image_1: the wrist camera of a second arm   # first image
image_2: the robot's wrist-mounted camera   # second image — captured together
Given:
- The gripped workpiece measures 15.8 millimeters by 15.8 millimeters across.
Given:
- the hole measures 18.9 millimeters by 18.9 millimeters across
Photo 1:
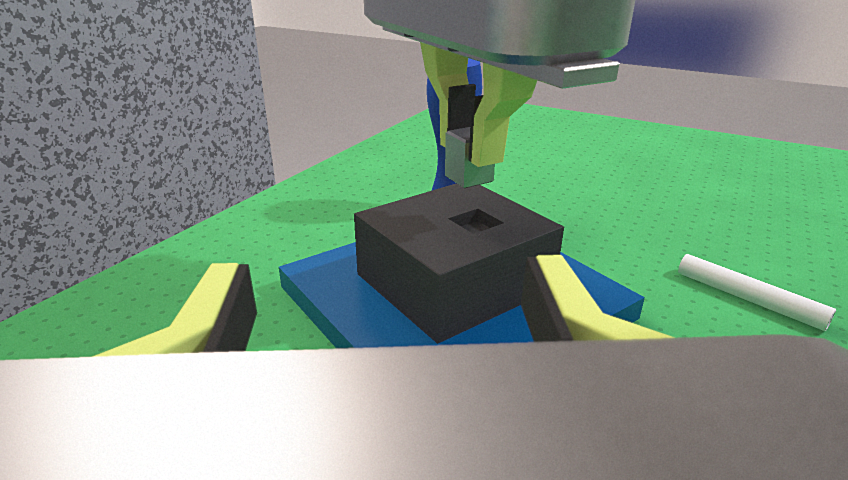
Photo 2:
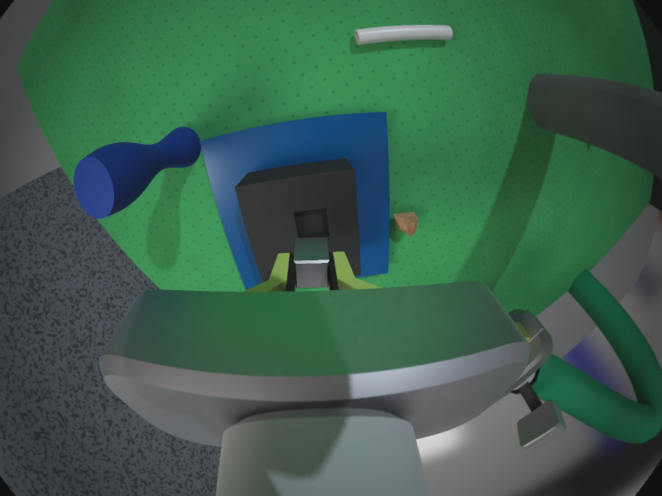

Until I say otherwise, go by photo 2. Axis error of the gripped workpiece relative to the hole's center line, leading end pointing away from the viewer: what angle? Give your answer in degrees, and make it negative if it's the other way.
-1

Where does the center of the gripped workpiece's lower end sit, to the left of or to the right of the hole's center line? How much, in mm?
Left, 0.9 mm

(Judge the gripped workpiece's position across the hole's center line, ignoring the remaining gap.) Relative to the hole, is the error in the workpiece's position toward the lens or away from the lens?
Away from the lens

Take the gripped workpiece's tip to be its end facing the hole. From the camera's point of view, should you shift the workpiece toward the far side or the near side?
The near side
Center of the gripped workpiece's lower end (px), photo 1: (469, 179)
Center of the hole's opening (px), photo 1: (475, 220)
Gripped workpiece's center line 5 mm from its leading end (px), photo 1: (469, 169)
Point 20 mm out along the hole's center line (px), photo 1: (478, 181)
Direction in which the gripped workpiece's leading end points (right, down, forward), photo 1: [0.01, 0.86, 0.50]
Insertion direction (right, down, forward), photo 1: [-0.01, 0.87, 0.50]
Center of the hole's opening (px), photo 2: (311, 224)
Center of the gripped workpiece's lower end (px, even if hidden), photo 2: (311, 249)
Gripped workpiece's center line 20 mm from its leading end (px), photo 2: (311, 273)
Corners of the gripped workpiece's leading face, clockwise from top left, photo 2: (297, 238), (324, 238), (324, 260), (298, 261)
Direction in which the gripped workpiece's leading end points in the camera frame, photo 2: [-0.06, -0.53, 0.85]
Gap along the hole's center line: 21.2 mm
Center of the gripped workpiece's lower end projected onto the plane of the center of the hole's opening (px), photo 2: (310, 231)
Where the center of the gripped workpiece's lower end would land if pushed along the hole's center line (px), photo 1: (466, 222)
